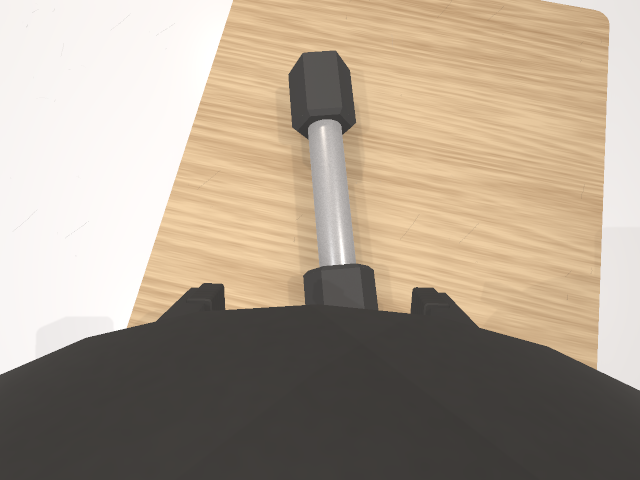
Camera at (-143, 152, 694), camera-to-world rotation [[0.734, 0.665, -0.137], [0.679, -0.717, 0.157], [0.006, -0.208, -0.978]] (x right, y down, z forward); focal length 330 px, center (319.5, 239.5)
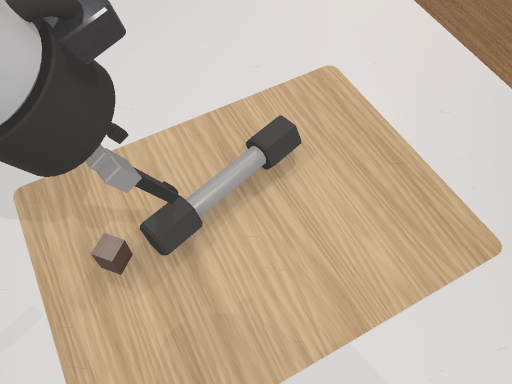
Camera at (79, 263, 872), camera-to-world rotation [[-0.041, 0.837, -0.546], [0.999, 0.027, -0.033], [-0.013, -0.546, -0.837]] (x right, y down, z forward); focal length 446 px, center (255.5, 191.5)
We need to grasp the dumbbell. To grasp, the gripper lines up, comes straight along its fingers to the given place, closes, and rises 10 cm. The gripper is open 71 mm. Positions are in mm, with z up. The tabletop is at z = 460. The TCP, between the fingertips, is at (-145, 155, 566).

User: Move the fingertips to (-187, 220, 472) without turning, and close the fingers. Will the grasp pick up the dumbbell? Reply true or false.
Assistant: true

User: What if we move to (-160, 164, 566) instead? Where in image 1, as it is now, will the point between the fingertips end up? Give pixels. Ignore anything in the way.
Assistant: (305, 258)

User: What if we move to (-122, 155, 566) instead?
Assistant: (364, 343)

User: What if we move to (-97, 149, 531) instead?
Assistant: (385, 383)

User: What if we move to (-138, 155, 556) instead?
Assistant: (331, 314)

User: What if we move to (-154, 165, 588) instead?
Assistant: (319, 257)

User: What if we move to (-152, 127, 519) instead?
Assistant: (271, 334)

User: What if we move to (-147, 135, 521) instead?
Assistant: (289, 329)

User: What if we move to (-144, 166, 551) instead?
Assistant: (336, 284)
